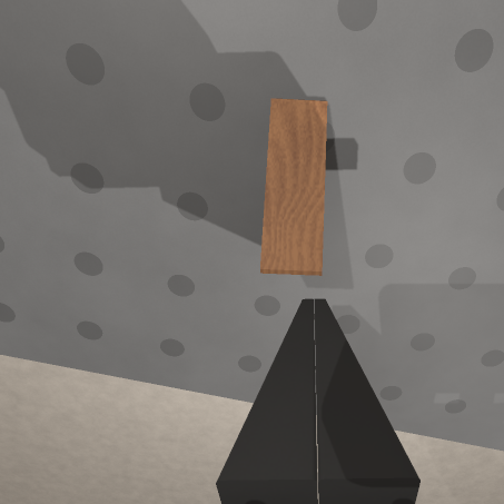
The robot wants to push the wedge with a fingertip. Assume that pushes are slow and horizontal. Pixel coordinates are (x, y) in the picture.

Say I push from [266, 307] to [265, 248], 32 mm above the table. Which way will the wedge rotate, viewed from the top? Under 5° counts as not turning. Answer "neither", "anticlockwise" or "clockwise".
clockwise

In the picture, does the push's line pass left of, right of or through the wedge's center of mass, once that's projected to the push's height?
Left of it

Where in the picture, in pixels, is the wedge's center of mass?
[295, 197]
